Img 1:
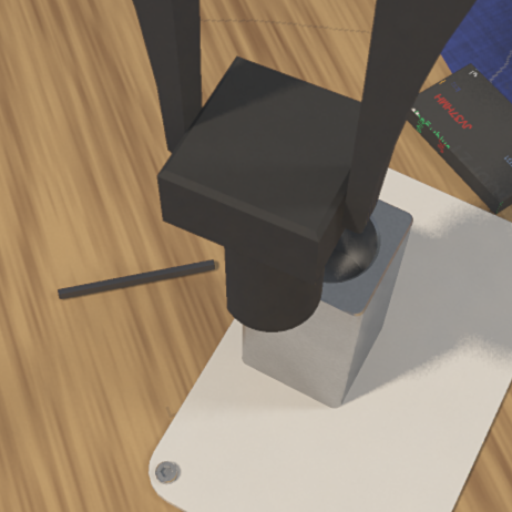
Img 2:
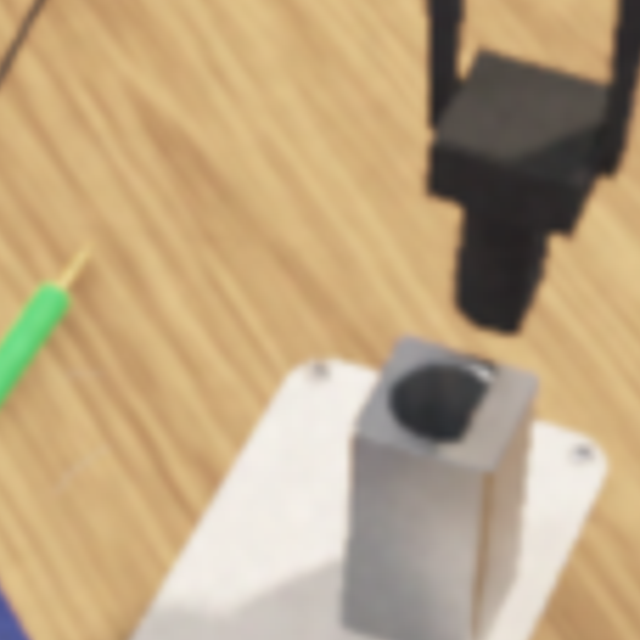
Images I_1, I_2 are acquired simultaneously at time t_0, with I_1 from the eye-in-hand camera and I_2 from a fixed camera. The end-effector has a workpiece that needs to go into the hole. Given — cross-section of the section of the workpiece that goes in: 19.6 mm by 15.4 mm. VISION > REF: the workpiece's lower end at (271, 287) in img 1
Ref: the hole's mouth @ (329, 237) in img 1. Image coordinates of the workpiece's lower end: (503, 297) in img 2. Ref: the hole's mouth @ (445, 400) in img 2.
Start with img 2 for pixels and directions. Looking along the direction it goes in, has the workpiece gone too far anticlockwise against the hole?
Yes

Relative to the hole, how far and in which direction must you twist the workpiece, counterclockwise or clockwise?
Twist it 2° clockwise.

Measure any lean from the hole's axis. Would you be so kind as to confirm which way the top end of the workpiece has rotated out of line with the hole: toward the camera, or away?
Toward

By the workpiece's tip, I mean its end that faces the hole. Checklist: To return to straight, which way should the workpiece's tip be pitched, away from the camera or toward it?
The tip should be pitched 3° toward the camera.

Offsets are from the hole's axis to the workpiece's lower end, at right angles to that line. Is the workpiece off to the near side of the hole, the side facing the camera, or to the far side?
far
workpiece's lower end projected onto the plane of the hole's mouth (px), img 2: (500, 333)
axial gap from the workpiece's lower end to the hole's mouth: 9.2 mm
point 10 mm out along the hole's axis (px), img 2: (448, 360)
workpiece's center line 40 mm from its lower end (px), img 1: (274, 163)
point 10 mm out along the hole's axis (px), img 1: (333, 212)
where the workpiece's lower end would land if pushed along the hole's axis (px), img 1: (270, 308)

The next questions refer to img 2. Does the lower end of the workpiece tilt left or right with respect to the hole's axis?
left
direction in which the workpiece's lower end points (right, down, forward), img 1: [0.02, 0.53, 0.85]
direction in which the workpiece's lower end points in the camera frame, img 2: [-0.08, 0.74, 0.67]
